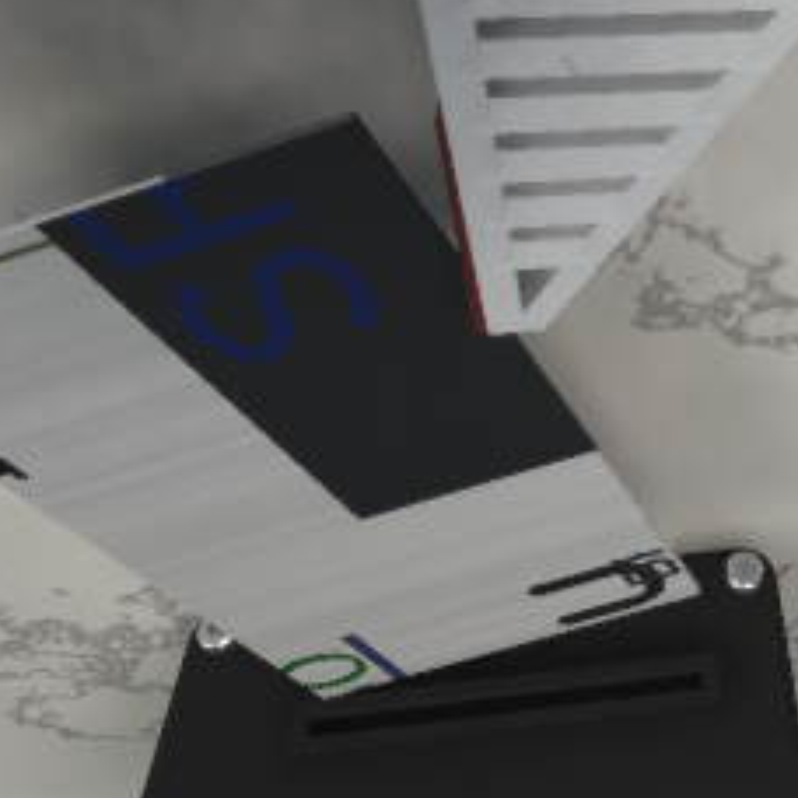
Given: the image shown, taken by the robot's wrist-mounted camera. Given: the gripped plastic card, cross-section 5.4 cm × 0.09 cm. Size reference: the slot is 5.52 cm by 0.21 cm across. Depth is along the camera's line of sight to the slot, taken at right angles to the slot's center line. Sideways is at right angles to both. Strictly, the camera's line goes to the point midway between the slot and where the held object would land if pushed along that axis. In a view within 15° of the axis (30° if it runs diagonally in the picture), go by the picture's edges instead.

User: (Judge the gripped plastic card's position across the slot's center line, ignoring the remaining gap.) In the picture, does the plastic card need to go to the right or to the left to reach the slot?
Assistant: It needs to go to the left.

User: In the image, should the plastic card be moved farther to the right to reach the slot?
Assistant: No

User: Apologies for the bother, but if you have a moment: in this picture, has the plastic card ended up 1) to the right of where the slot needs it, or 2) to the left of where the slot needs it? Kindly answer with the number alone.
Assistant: 1

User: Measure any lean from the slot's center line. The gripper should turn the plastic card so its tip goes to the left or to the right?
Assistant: So the tip goes to the left.
